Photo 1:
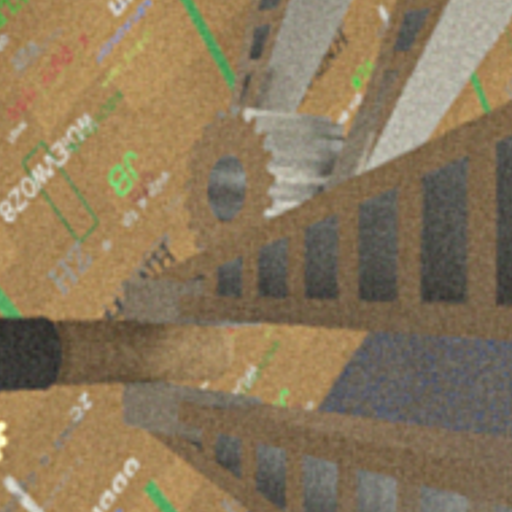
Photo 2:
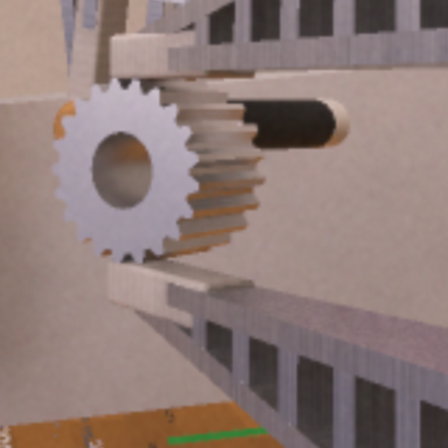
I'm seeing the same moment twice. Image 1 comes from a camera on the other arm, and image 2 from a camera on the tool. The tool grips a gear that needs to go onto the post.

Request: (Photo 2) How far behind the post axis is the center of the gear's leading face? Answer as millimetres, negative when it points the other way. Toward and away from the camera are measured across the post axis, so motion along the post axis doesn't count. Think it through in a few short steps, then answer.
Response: Photo 2: leading end at [190, 165], post at [69, 129]
Photo 1: leading end at [226, 188], post at [221, 348]
Let g be the gap along the axis, d the offset away from photo 2's camera, and s the offset downward in photo 2
s ≈ 7.5 mm
In photo 2 it looks -20.7 mm out along the axis: 0.65 g + 0.76 d - 0.02 s = -20.7
In photo 1 it looks 1.8 mm out along the axis: 0.83 g - 0.17 d - 0.53 s = 1.8
Solving: g = 1.2 mm, d = -28.1 mm
=> -28.1
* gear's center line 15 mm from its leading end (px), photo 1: [293, 191]
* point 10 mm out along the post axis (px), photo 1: [267, 347]
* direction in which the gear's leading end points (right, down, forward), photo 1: [-0.90, -0.01, -0.45]
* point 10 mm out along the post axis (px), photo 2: [33, 130]
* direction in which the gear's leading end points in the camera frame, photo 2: [0.66, 0.03, 0.75]
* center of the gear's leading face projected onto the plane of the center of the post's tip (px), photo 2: [195, 165]
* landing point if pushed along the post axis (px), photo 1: [219, 187]
